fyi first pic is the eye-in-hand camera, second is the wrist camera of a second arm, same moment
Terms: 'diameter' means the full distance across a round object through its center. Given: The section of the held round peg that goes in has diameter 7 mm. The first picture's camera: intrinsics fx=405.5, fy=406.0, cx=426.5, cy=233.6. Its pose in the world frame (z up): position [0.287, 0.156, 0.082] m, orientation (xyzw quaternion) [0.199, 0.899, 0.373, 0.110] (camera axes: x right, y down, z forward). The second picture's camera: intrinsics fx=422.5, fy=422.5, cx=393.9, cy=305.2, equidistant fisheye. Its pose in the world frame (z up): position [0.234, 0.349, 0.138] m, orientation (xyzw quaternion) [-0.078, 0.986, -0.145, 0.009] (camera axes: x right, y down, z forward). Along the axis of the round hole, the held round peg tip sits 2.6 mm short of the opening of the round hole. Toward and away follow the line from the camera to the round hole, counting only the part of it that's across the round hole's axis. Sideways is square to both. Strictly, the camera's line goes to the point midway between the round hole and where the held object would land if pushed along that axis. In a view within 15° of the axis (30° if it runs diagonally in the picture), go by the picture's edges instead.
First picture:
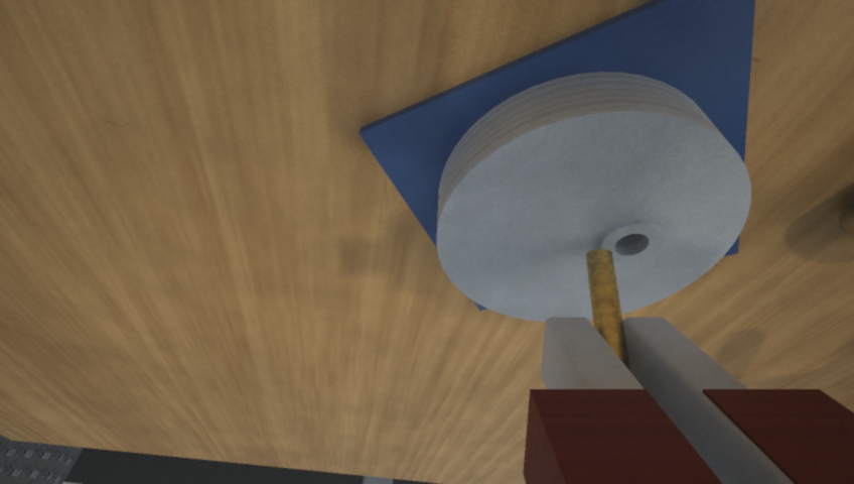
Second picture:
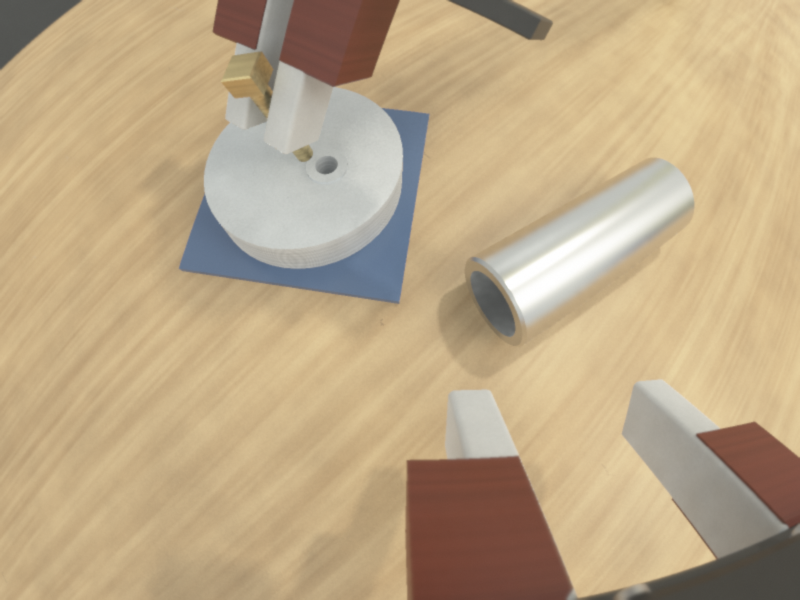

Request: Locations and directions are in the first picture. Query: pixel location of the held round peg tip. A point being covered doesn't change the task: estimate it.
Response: (598, 255)
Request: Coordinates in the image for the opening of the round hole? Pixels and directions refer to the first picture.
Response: (631, 245)
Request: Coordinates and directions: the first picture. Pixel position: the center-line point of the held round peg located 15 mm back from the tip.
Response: (605, 304)
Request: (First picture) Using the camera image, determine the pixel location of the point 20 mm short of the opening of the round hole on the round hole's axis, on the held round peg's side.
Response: (655, 304)
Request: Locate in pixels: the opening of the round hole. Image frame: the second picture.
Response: (326, 164)
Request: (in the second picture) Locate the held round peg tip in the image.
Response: (304, 154)
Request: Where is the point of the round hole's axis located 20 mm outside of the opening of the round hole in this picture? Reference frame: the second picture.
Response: (319, 132)
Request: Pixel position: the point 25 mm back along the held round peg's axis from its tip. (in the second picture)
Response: (280, 120)
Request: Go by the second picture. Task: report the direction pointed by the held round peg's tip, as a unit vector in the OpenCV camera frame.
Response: [0.16, 0.17, 0.97]
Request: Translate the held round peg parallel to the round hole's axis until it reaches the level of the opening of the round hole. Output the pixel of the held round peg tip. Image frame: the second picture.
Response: (306, 158)
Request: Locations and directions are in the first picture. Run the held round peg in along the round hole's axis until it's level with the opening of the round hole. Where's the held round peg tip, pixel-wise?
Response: (596, 248)
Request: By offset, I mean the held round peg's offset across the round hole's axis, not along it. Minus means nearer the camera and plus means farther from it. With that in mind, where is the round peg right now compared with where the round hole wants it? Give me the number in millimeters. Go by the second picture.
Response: +6.0 mm
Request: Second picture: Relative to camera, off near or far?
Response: Far
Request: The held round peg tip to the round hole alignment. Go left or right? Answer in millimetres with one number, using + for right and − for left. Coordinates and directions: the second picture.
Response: +7.2
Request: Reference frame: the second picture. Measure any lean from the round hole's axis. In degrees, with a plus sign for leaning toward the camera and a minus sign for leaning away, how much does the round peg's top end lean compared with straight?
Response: +3.8°
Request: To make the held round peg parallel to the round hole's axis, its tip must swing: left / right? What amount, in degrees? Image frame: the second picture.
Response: 11.0° left
